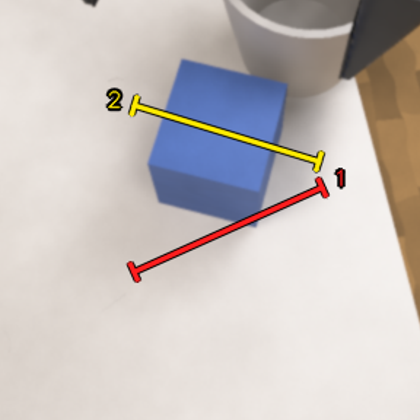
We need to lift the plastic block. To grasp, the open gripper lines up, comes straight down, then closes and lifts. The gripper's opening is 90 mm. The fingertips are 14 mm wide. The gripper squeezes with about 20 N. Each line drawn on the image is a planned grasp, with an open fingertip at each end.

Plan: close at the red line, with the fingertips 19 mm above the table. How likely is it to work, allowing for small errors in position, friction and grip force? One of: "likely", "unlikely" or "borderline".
unlikely
